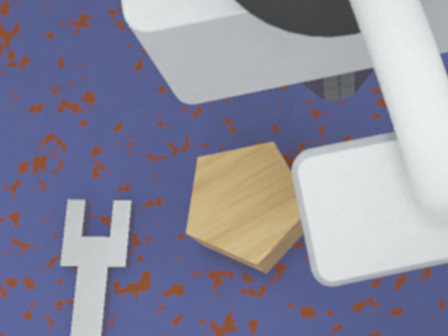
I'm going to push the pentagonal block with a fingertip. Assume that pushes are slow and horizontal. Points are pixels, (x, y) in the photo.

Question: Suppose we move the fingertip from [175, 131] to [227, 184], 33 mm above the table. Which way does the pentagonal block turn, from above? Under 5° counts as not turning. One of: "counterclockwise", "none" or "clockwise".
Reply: none
